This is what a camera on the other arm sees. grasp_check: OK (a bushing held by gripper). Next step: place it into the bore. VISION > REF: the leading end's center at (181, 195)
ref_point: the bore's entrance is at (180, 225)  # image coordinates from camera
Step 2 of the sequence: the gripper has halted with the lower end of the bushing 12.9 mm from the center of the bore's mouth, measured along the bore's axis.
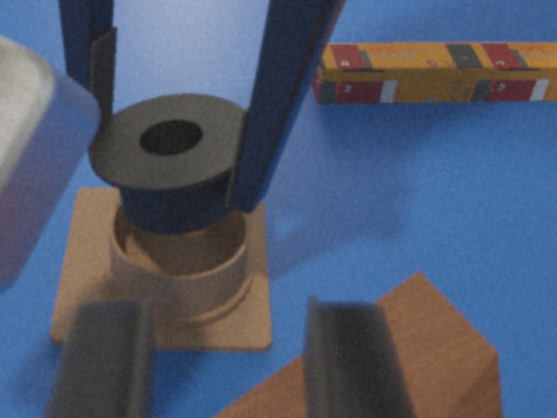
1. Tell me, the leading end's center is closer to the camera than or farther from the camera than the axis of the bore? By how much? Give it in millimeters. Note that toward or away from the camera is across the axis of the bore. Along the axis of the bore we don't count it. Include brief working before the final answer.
Leading end at (181, 195), bore at (180, 225)
Gap along the axis ≈ 12.9 mm
Pushed straight in, it lands at (180, 226)
Its miss has a component of 1.3 px closer to the camera
Scale that way ≈ 2.32 px/mm
Offset = 1.3 / 2.32 = 0.6 mm
=> closer, 0.6 mm
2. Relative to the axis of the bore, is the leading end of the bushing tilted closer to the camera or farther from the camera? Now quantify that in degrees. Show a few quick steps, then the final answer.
Leading end at (181, 195)
20 mm back along its center line: (171, 140)
If it were straight, that would be at (183, 144)
The difference has a component of 4.1 px farther from the camera
At about 2.25 px/mm, that's 4.1 / 2.25 = 1.8 mm
Its rear end leans asin(1.8 / 20) = 5° that way, so its leading end points closer to the camera
=> closer, 5°
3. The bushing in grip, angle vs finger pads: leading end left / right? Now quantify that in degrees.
right, 16°
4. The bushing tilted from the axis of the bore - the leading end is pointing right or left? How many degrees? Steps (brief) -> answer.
Leading end at (181, 195)
20 mm back along its center line: (171, 140)
If it were straight, that would be at (183, 144)
The difference has a component of 11.6 px left
At about 3.53 px/mm, that's 11.6 / 3.53 = 3.3 mm
Its rear end leans asin(3.3 / 20) = 9° that way, so its leading end points right
=> right, 9°
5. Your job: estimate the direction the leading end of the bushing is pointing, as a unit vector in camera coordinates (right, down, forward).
[0.11, 0.82, 0.56]
